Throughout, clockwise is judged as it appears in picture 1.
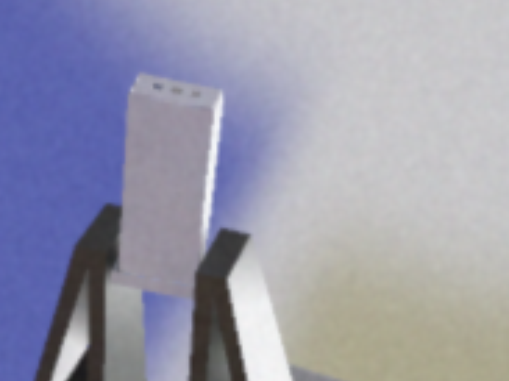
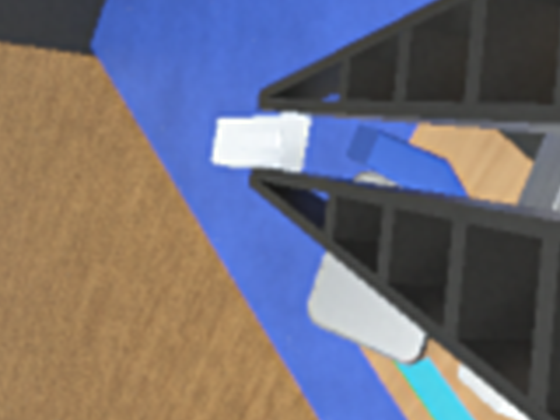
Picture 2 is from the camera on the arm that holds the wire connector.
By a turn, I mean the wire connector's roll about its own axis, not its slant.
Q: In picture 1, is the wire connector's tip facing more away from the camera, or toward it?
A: toward
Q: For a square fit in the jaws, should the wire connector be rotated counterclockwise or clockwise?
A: clockwise
